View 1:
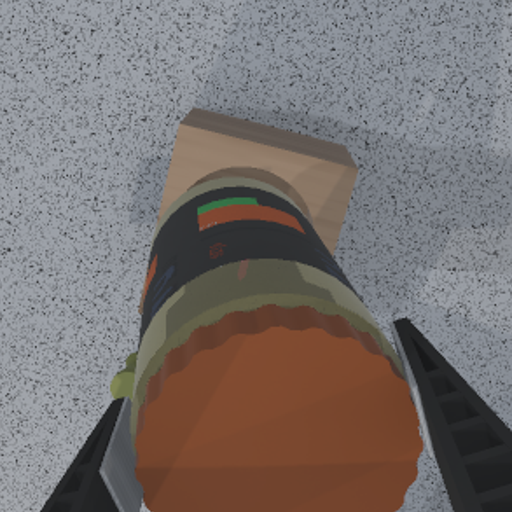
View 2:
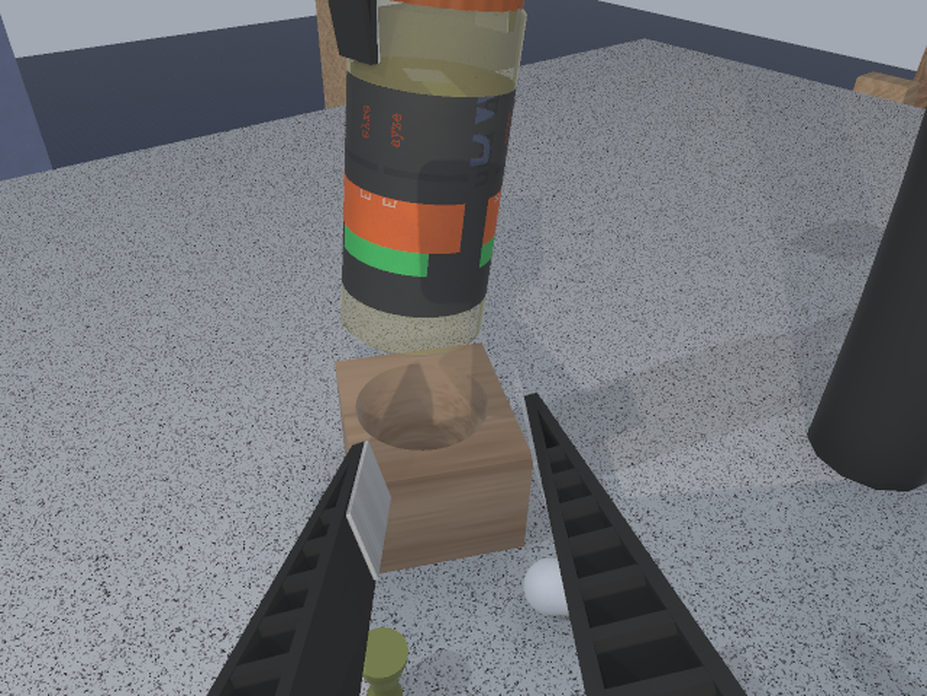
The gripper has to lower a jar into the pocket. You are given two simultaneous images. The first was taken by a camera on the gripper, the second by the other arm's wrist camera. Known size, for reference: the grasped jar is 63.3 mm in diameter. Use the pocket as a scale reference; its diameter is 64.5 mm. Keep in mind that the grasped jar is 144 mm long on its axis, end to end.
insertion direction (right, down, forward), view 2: [-0.02, 0.80, 0.60]
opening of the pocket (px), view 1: [241, 237]
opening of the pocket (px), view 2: [422, 403]
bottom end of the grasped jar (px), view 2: [411, 320]
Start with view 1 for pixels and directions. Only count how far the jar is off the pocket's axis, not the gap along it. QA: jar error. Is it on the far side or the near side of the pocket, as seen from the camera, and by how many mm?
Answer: Near side, 5.6 mm
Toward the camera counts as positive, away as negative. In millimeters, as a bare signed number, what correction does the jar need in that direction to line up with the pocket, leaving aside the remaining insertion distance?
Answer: -5.6
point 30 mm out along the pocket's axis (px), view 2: [421, 354]
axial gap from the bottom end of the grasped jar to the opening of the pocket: 45.7 mm
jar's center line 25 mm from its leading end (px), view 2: [416, 270]
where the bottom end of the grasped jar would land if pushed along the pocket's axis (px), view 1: [237, 225]
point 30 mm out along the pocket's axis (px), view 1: [239, 259]
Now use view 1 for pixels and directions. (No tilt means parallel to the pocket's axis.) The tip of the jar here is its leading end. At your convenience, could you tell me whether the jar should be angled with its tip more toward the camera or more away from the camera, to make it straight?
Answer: Toward
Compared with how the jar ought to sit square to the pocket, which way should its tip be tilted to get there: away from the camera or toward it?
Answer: Toward it
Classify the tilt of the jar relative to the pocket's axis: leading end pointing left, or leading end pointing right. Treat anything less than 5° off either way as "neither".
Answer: left
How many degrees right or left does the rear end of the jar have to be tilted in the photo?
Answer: 6° left.
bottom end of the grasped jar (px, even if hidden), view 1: [232, 257]
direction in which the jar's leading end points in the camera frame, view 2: [-0.11, 0.84, 0.53]
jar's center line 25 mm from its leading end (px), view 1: [237, 277]
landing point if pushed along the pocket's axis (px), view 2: [413, 397]
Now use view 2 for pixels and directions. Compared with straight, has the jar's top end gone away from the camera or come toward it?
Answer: Away
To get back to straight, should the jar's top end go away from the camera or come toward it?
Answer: Toward
